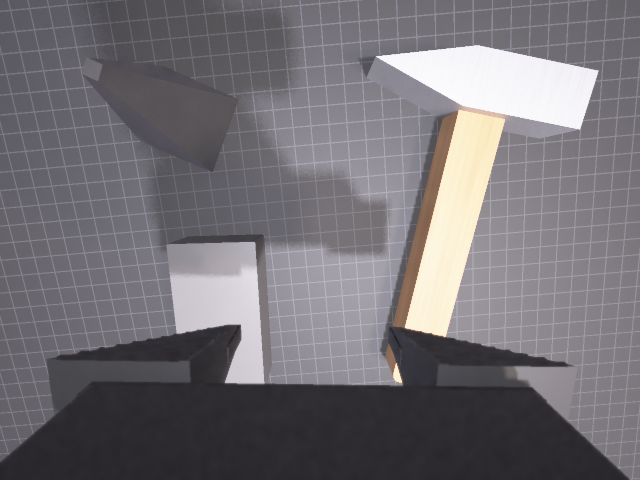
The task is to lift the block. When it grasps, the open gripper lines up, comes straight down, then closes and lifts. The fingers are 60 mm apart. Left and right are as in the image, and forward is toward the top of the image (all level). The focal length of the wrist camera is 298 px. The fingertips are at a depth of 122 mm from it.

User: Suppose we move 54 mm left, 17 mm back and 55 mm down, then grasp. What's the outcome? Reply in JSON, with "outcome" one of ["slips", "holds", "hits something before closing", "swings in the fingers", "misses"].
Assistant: {"outcome": "holds"}
